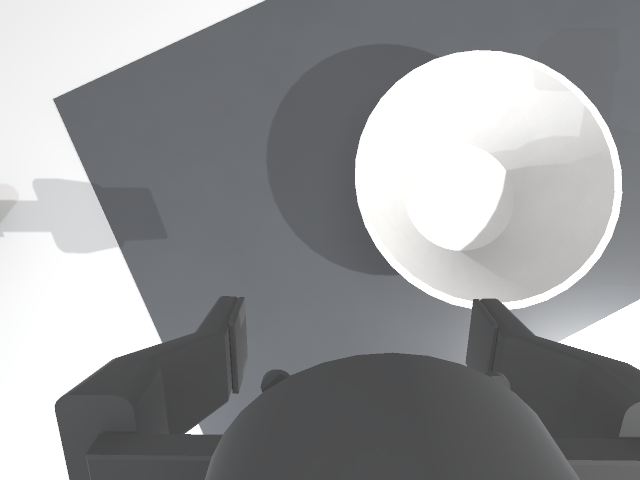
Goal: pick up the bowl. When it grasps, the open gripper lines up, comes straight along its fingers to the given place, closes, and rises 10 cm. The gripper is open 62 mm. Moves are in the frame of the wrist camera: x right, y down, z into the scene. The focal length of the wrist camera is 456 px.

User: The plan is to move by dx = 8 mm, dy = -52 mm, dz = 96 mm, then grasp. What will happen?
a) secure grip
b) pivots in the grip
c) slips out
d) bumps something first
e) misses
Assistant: b
